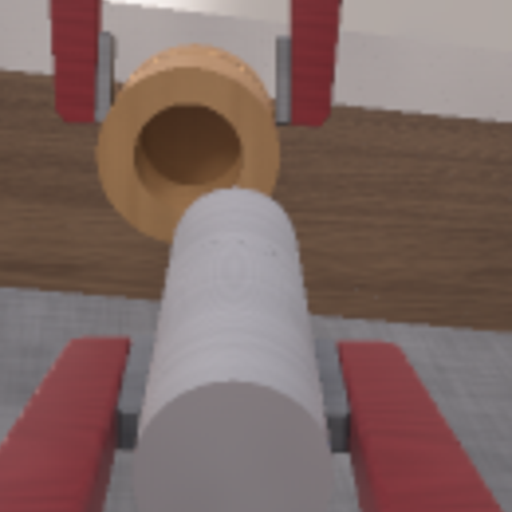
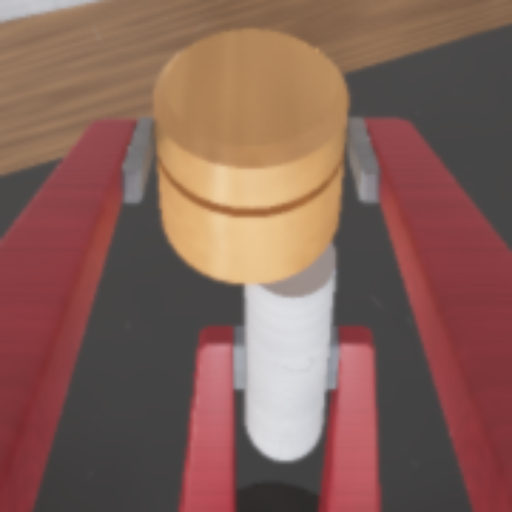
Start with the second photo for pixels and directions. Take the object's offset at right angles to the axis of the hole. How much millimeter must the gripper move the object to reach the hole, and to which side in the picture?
6.8 mm to the left
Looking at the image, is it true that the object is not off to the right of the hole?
No
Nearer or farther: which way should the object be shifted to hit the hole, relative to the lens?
Nearer
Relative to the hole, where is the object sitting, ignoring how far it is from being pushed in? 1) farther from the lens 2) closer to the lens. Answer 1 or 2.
1
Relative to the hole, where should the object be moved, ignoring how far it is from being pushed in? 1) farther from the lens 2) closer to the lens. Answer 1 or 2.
2
